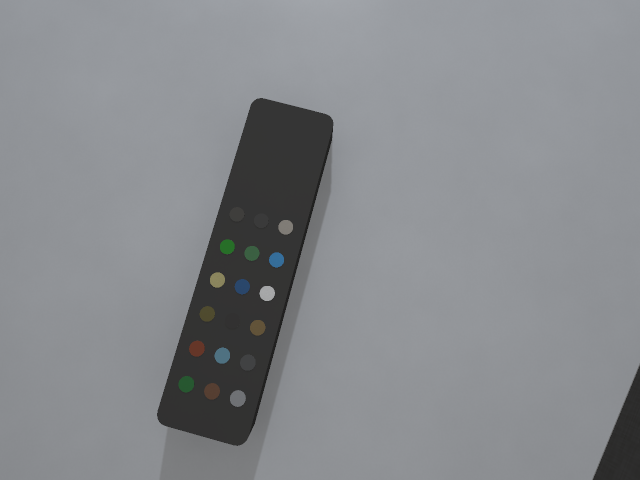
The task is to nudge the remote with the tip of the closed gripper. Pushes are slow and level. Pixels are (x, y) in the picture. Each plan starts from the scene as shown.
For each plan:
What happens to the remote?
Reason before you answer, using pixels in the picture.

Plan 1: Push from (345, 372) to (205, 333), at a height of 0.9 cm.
Center of mass: (252, 262)
Looking along the push, its line passes 3.8 cm left of the center of mass.
Pushing on the left turns it clockwise.
Answer: It slides, and turns clockwise by about 25° (seen from above).

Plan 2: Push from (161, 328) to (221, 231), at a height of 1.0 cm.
Center of mass: (252, 262)
Looking along the push, its line passes 2.1 cm left of the center of mass.
The fingertip meets that side 75° from head-on, so it slides along it, and the force ends up near the center of mass.
Answer: It slides along with almost no turn.

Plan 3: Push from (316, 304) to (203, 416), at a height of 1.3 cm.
Center of mass: (252, 262)
Looking along the push, its line passes 3.6 cm left of the center of mass.
Pushing on the left turns it clockwise.
Answer: It slides, and turns clockwise by about 15° (seen from above).

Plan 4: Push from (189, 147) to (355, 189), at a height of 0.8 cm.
Center of mass: (252, 262)
Looking along the push, its line passes 4.9 cm left of the center of mass.
Pushing on the left turns it clockwise.
Answer: It slides, and turns clockwise by about 40° (seen from above).

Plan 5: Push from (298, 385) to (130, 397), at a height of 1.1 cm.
Center of mass: (252, 262)
Looking along the push, its line passes 5.8 cm left of the center of mass.
Pushing on the left turns it clockwise.
Answer: It slides, and turns clockwise by about 35° (seen from above).
